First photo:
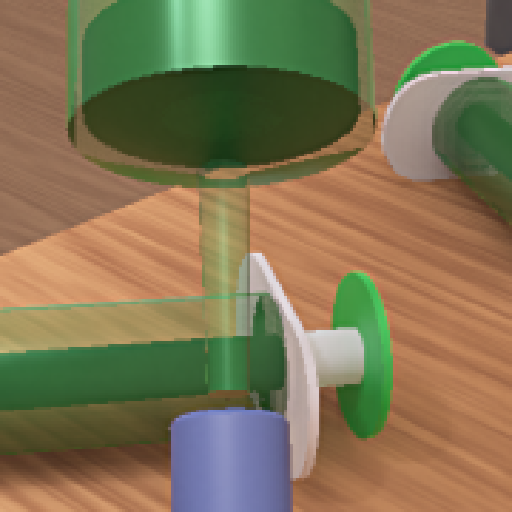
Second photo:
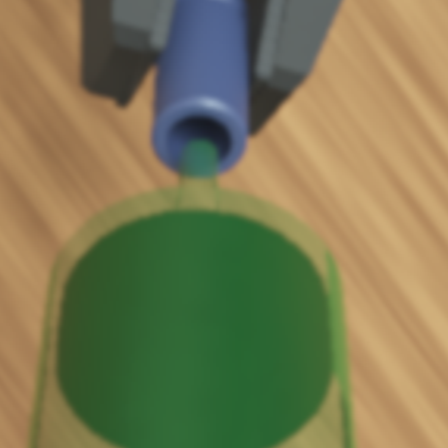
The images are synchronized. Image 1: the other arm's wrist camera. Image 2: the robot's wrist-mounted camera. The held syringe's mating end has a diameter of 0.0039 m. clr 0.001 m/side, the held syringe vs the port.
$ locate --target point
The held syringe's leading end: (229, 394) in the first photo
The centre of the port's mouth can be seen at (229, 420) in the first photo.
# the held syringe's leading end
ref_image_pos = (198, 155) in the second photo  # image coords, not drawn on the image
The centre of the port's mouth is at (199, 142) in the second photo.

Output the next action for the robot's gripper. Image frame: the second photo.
It's lined up and straight, so push it straight in.
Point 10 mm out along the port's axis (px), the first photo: (226, 288)
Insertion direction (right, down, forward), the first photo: [0.03, 0.97, -0.26]
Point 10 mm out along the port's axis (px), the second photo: (197, 210)
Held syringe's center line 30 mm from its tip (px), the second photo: (193, 390)
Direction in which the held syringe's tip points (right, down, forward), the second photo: [0.01, -0.65, 0.76]
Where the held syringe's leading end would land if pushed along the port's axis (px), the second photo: (199, 142)
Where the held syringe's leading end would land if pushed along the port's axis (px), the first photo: (229, 420)
